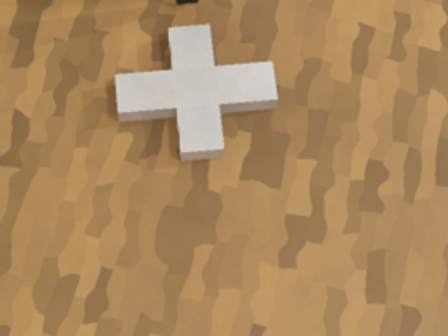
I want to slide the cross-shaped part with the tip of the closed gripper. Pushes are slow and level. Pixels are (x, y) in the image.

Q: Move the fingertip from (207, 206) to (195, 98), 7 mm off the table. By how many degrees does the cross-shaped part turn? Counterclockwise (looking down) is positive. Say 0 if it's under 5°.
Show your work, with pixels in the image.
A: In the image, it goes mostly up.
The center of mass is at (195, 91).
The push's line passes through the center of mass.
Pushing up, through the center of mass, slides it with almost no turn.
Answer: 0
